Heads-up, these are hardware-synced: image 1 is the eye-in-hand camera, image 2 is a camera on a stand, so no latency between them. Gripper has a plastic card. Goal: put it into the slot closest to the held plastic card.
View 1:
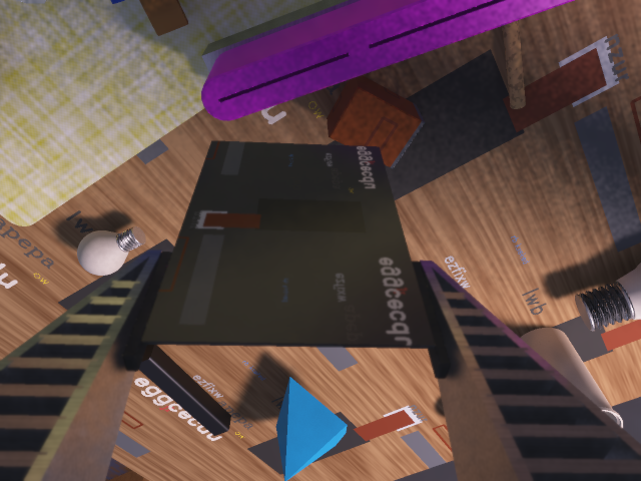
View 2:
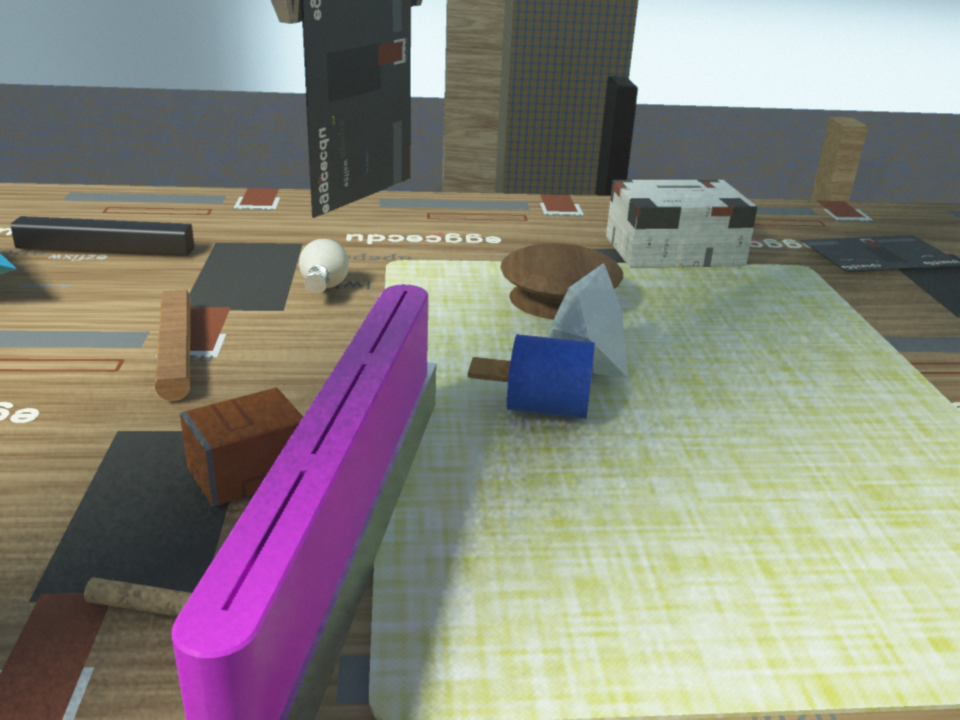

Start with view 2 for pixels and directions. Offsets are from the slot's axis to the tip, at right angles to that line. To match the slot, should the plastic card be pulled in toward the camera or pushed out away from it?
Pushed out

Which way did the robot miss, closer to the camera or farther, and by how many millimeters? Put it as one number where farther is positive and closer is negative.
-1 mm

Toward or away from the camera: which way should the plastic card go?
Away from the camera

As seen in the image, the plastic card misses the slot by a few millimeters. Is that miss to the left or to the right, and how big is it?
To the left, 8 mm

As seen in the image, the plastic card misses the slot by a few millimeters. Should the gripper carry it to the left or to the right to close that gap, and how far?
To the right, 8 mm

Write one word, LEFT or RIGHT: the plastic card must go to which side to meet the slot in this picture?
RIGHT

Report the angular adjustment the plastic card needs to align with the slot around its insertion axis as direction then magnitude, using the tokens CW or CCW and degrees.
CCW 22

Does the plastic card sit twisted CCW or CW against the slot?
It sits twisted 22° CW.
